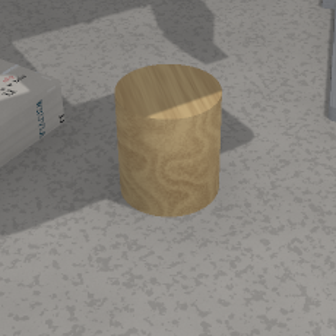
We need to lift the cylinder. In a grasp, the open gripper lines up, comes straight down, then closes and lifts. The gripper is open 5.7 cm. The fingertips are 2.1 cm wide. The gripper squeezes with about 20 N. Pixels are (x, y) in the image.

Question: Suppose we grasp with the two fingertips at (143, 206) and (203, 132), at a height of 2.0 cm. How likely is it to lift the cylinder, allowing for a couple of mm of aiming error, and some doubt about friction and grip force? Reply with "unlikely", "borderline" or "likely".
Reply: unlikely
